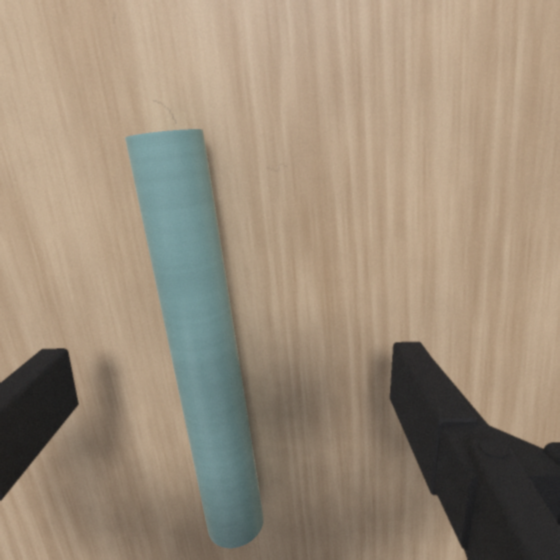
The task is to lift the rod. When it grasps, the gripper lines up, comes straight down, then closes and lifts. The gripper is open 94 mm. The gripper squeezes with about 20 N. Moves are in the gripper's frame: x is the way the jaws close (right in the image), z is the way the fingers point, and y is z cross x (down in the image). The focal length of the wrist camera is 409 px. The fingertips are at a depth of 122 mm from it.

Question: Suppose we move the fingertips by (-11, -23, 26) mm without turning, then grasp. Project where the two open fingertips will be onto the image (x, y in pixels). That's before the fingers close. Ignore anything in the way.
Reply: (68, 277) and (343, 271)

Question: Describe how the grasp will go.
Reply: It's held firmly, and lifts cleanly.
